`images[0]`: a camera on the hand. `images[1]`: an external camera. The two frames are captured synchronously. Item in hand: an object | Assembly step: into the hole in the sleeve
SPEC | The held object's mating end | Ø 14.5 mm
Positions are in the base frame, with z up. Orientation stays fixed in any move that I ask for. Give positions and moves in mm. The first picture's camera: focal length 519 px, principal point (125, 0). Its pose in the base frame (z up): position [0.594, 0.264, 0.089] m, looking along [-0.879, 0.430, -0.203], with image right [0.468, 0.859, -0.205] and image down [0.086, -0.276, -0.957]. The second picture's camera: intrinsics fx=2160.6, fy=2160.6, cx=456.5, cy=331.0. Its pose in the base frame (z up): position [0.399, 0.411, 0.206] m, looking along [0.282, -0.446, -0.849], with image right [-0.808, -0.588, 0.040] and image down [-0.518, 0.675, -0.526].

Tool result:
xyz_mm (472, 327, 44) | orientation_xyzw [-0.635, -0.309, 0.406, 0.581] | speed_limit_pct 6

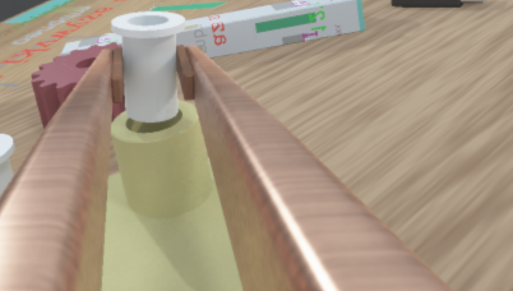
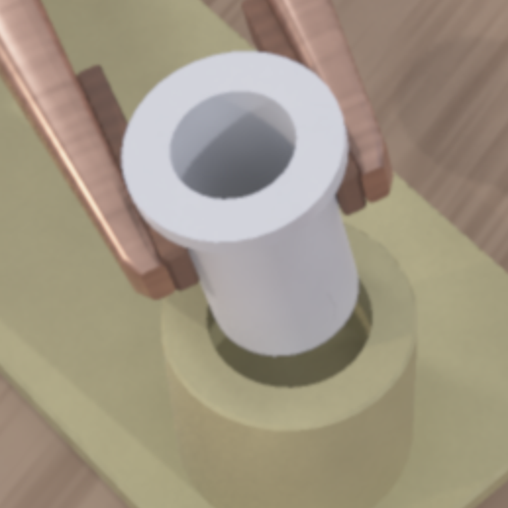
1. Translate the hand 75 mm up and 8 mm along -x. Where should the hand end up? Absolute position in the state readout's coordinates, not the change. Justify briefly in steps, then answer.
Now at (472, 327, 44)
Move by (-8, 0, 75)
x: 472 - 8 = 464
y: 327 + 0 = 327
z: 44 + 75 = 119
Answer: (464, 327, 119)
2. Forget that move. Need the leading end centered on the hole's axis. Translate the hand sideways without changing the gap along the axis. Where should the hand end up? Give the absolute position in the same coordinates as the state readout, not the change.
(471, 328, 44)
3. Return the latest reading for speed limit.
6%
